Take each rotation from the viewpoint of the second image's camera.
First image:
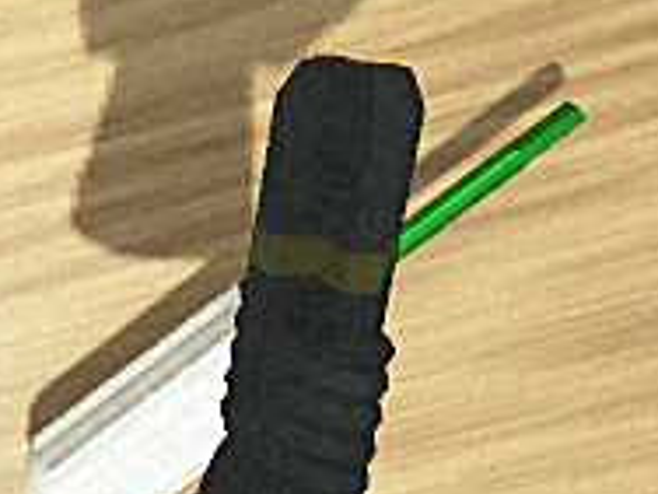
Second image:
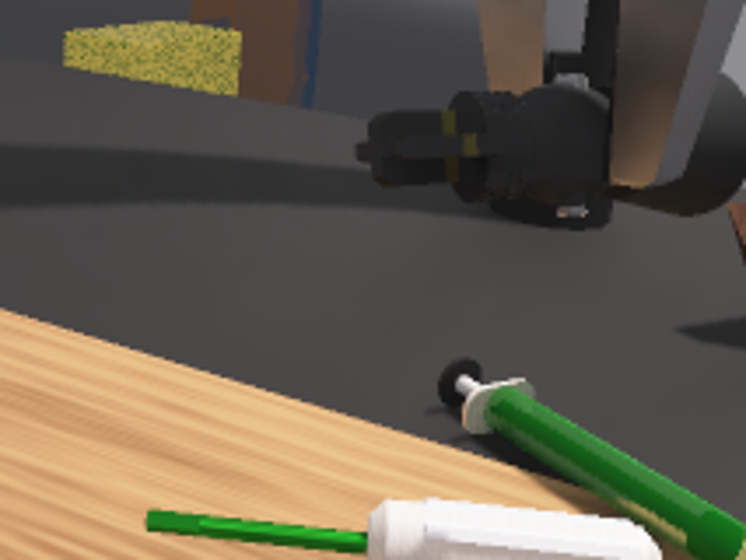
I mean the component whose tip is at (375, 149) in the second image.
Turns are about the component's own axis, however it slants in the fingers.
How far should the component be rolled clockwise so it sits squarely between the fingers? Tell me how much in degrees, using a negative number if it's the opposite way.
11

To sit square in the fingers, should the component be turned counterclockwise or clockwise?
clockwise
